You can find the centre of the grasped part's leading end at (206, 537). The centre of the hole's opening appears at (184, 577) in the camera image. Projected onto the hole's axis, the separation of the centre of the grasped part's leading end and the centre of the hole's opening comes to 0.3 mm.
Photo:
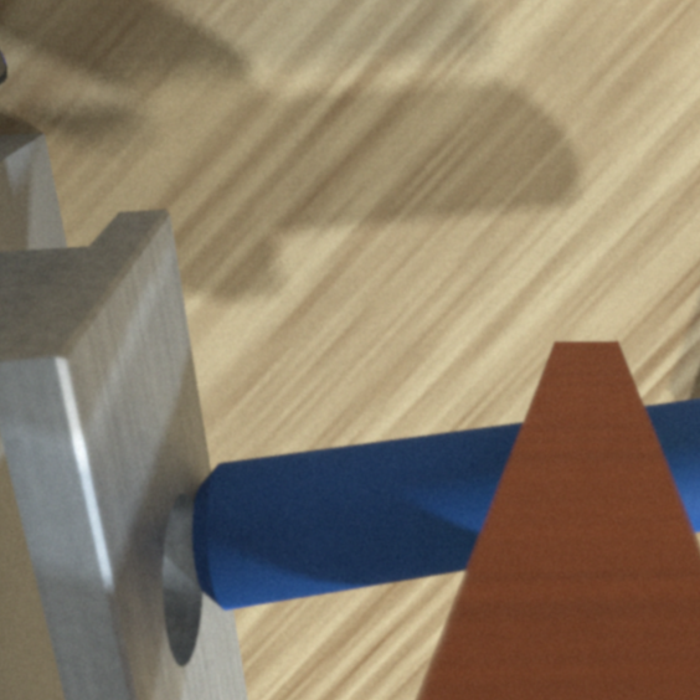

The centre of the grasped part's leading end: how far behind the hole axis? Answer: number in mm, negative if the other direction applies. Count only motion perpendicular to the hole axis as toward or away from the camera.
7

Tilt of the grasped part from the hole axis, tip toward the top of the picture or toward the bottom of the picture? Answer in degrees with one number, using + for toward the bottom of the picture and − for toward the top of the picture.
1

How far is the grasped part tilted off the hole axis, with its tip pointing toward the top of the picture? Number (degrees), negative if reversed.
-1

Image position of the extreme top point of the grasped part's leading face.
(204, 482)

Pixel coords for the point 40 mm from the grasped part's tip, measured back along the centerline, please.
(609, 477)

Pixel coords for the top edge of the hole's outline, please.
(184, 493)

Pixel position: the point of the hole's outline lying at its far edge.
(203, 573)

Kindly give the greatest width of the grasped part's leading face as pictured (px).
112 px

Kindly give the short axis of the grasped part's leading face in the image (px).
27 px

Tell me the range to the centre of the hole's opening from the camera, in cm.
9.5 cm

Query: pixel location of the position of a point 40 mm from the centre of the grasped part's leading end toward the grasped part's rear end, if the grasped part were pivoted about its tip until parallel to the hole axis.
(608, 484)

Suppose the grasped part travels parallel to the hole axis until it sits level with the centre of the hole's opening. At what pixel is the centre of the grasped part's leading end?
(202, 538)
